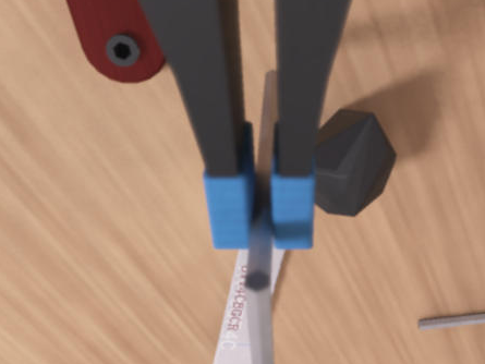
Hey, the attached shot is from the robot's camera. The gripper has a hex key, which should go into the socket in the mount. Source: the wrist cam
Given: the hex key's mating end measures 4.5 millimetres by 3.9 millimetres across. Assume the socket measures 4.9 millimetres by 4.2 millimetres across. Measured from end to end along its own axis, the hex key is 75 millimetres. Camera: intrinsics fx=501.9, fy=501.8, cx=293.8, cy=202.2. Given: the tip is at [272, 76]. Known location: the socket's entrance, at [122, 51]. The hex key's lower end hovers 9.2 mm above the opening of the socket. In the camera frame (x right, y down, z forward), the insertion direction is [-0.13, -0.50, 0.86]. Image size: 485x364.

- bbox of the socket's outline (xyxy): [113, 42, 131, 59]
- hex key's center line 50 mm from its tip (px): [264, 198]
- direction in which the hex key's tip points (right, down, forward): [0.00, -0.65, 0.76]
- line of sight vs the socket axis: 17 deg
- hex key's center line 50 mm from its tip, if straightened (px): [299, 154]
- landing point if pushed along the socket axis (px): [269, 67]

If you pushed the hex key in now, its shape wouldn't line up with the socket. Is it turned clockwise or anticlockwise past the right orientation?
It's turned clockwise past it.

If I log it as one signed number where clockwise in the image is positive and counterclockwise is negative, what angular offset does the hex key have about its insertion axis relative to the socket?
6°

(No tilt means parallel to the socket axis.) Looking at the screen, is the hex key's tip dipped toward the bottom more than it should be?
No

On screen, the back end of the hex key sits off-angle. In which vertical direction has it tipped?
Down

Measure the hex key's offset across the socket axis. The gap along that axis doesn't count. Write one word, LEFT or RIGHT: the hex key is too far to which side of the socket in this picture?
RIGHT

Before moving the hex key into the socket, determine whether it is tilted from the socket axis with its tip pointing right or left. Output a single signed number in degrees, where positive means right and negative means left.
7

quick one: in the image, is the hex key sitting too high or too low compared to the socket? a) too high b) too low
b

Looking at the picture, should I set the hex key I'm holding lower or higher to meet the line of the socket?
higher
